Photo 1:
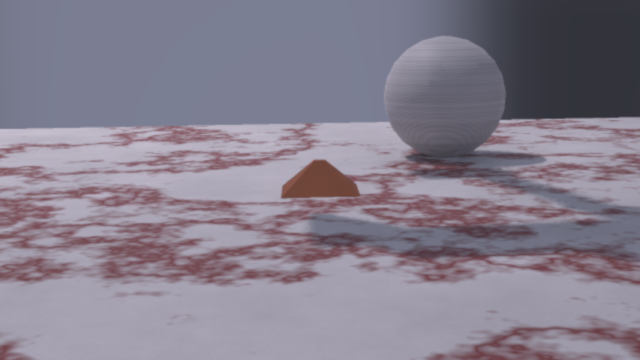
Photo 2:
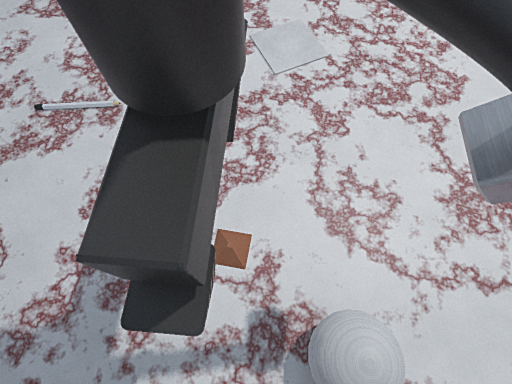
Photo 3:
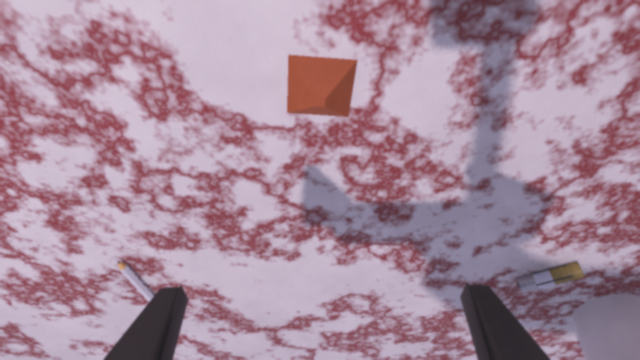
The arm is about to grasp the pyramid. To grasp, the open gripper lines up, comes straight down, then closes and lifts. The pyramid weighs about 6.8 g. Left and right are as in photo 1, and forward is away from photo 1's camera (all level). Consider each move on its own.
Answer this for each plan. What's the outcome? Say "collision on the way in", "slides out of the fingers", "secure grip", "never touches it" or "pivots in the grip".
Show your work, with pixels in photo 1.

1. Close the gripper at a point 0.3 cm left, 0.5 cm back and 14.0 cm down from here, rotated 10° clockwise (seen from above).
Open fingertips: (222, 221) and (408, 220)
Their height above the table: -1.4 cm
Way in: a finger hits the table at (408, 190).
Answer: collision on the way in

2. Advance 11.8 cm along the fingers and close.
Open fingertips: (227, 176) and (412, 170)
Their height above the table: 0.8 cm
Way in: clear.
The fingers overlap it by 0.7 cm from their tips.
They meet a corner or a slope.
That's too steep for friction to hold.
Answer: slides out of the fingers
